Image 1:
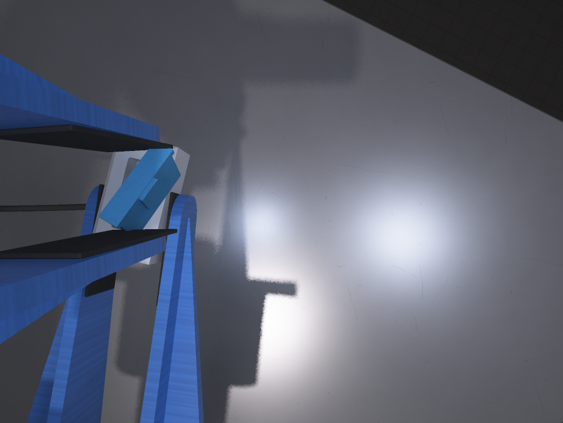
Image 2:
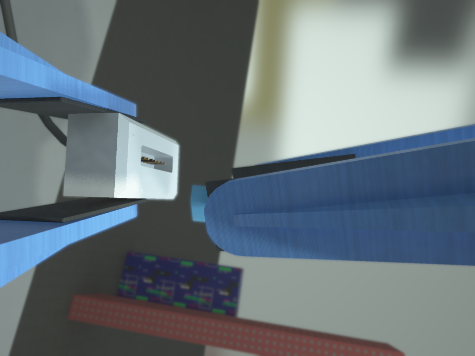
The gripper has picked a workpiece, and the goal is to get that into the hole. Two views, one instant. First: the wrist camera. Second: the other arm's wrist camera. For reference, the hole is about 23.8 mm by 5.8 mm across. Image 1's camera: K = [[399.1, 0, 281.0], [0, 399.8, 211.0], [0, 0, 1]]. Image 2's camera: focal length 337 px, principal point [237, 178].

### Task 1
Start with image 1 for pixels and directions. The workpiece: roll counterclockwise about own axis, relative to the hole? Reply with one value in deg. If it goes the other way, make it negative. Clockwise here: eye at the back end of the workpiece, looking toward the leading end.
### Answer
-16.5

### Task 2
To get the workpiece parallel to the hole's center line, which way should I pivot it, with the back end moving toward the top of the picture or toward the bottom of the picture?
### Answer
down

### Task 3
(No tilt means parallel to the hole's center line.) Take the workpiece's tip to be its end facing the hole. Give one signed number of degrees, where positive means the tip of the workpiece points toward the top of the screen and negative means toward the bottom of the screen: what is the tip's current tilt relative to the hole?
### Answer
-14.4

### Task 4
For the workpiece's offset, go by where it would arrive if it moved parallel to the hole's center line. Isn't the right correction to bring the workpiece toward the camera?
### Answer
No

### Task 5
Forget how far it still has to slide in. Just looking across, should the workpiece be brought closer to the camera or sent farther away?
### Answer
farther away

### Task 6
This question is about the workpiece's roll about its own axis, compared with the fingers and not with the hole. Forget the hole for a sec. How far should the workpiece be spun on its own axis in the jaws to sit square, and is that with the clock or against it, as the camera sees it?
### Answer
33.4 degrees against the clock

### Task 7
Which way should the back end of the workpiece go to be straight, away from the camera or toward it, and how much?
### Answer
Away from the camera, 4.5 degrees.

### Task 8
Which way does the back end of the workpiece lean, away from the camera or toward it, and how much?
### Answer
Toward the camera, 4.5 degrees.

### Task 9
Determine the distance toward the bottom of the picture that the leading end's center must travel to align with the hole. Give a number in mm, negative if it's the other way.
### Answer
-0.9
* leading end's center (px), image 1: [152, 202]
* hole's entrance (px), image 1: [128, 193]
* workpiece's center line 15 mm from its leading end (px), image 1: [138, 184]
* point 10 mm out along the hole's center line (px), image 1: [113, 190]
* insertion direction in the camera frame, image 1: [0.06, 0.05, 1.00]
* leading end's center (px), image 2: [192, 204]
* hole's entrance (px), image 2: [158, 160]
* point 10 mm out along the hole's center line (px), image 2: [189, 160]
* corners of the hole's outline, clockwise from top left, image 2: [141, 144], [173, 156], [172, 173], [140, 165]
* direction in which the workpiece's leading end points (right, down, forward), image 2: [-0.99, -0.10, -0.07]
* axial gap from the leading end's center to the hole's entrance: 11.6 mm
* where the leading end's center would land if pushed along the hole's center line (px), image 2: [156, 203]
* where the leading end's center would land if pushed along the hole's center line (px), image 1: [165, 204]
